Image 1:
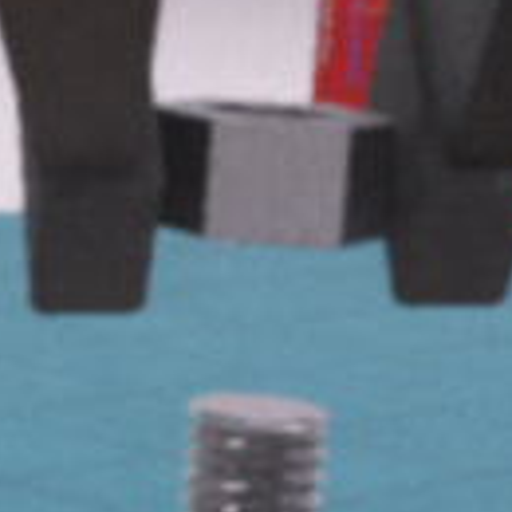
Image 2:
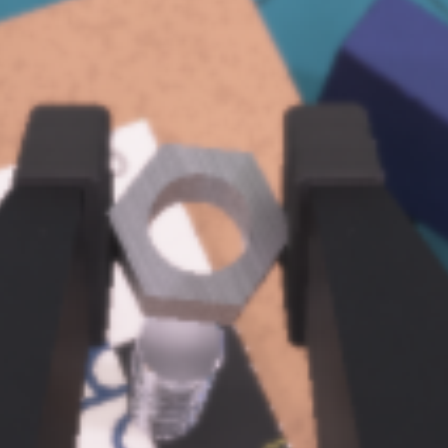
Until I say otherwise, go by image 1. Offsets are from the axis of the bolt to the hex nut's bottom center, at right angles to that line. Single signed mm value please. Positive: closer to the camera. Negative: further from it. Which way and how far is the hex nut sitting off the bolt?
-7.6
